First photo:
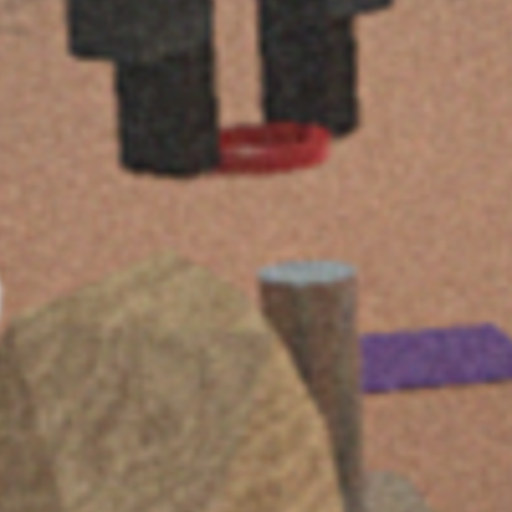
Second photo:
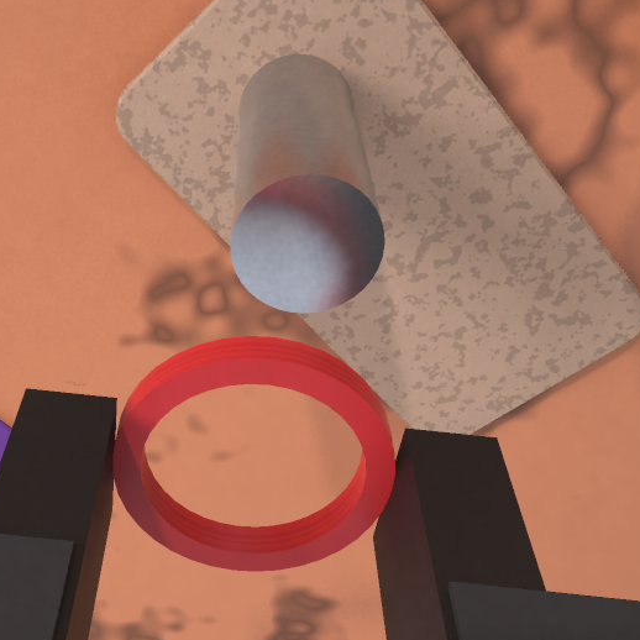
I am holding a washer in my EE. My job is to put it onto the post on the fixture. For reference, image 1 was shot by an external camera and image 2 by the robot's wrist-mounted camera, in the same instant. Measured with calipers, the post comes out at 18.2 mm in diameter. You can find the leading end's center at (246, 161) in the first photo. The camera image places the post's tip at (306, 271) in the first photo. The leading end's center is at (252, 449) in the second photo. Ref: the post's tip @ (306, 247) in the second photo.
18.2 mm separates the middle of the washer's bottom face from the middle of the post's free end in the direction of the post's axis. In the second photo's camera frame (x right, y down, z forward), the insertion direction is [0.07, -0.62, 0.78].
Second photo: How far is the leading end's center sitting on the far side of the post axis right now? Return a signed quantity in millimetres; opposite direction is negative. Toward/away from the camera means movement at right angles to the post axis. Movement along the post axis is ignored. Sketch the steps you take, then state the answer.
The second photo: leading end at (252, 449), post at (306, 247)
The first photo: leading end at (246, 161), post at (306, 271)
Let g be the gap along the axis, d the offset away from the second photo's camera, and s the offset to the right in the second photo
s ≈ -6.9 mm
In the second photo it looks 22.0 mm out along the axis: 0.46 g + 0.89 d + 0.06 s = 22.0
In the first photo it looks 20.9 mm out along the axis: 0.97 g + 0.11 d - 0.19 s = 20.9
Solving: g = 18.4 mm, d = 15.7 mm
Answer: 15.7
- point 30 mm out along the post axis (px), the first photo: (299, 109)
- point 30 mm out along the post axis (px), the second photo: (319, 398)
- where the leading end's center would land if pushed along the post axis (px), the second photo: (253, 359)
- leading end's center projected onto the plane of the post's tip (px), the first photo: (251, 257)
